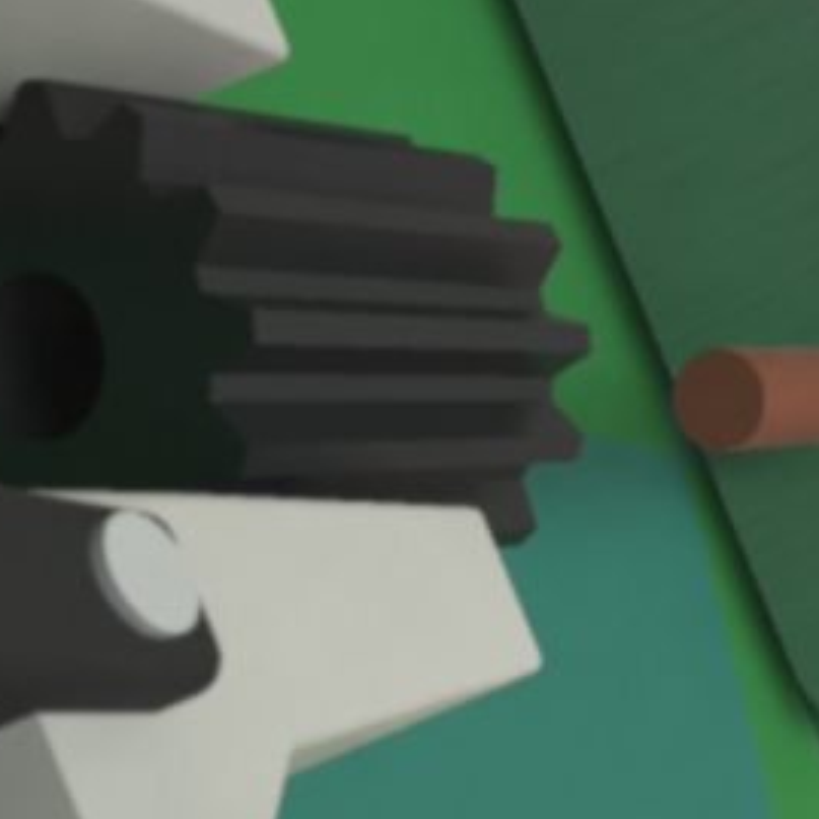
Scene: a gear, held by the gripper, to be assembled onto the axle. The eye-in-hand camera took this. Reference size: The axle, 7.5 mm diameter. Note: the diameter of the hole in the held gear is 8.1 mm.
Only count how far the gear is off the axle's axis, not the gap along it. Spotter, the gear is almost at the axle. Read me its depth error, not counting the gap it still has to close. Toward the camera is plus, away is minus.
-1.2 mm
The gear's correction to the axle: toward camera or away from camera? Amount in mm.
Toward camera, 1.2 mm.
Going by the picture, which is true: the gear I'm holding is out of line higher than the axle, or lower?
higher
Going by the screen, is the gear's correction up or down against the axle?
The correction is down on the screen.
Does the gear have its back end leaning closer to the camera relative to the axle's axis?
No
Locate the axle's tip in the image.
(718, 399)
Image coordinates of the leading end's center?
(403, 363)
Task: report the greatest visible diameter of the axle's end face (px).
103
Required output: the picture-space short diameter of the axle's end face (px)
92
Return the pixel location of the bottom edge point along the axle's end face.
(721, 450)
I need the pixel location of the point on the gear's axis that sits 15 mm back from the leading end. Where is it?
(179, 359)
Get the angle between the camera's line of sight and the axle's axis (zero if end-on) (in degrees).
32
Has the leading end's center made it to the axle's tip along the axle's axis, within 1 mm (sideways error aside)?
No
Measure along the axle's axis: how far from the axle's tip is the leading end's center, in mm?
30.7 mm
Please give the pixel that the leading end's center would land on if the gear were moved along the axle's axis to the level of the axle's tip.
(701, 360)
